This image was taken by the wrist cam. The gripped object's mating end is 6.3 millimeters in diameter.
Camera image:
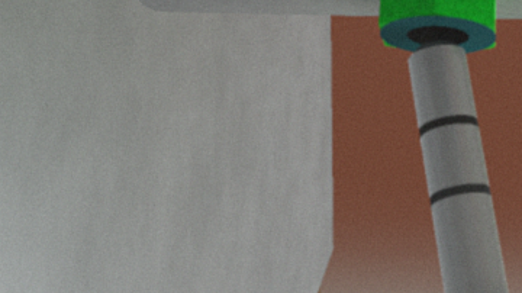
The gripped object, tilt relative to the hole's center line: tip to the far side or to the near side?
far side
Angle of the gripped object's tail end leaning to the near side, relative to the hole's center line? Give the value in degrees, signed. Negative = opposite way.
4
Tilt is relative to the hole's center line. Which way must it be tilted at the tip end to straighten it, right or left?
right
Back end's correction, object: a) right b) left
b
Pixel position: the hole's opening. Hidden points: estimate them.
(438, 36)
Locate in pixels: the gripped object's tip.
(435, 48)
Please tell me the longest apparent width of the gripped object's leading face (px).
40
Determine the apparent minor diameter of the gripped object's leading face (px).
15
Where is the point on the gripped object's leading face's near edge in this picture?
(435, 41)
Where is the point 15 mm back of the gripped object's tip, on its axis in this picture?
(457, 179)
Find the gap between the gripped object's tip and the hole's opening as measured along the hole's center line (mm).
1.8
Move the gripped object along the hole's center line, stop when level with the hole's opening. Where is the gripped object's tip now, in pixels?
(436, 33)
